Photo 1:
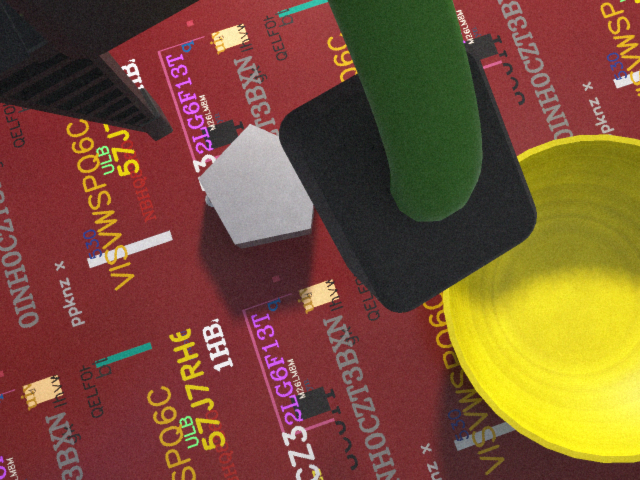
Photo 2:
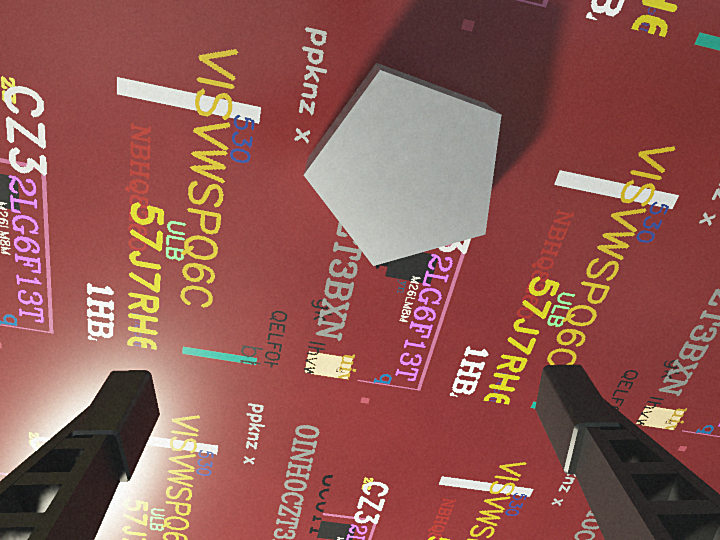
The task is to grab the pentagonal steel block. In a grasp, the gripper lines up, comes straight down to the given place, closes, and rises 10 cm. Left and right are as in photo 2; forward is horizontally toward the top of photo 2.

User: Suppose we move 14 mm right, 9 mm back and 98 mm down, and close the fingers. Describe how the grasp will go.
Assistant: It slips out as the fingers close.

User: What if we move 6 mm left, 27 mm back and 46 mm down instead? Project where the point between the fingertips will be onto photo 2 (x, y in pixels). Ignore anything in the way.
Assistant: (328, 364)

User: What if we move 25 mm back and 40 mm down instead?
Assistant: (350, 369)
